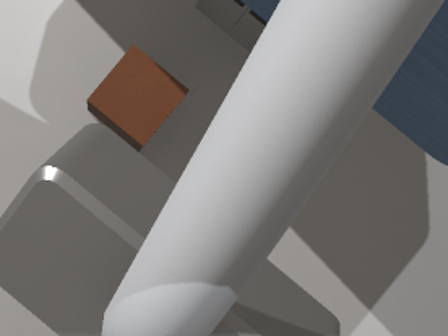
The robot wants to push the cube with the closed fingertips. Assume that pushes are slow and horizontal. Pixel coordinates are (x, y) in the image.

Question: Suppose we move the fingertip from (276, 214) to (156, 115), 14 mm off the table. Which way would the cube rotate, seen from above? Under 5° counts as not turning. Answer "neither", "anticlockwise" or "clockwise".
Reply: neither
